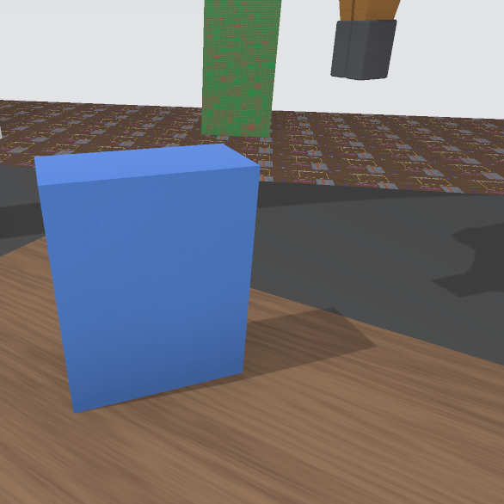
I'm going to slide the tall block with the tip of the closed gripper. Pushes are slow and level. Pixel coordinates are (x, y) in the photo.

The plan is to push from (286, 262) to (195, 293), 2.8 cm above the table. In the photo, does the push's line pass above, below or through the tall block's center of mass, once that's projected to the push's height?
Through it

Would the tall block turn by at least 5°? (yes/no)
no
